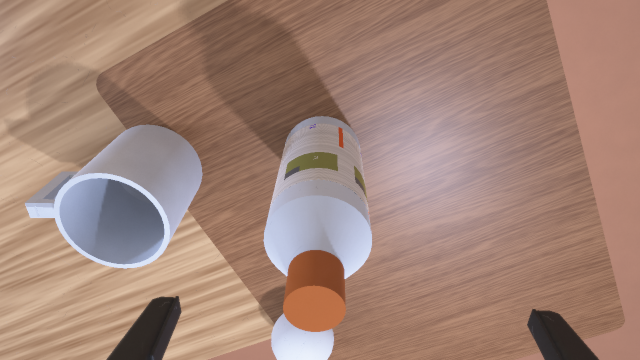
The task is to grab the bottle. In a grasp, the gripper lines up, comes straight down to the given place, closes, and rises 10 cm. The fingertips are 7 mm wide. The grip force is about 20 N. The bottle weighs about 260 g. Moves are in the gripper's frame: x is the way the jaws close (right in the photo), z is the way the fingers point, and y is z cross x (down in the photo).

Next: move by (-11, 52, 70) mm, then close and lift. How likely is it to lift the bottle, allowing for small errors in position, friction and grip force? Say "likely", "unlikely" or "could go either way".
could go either way
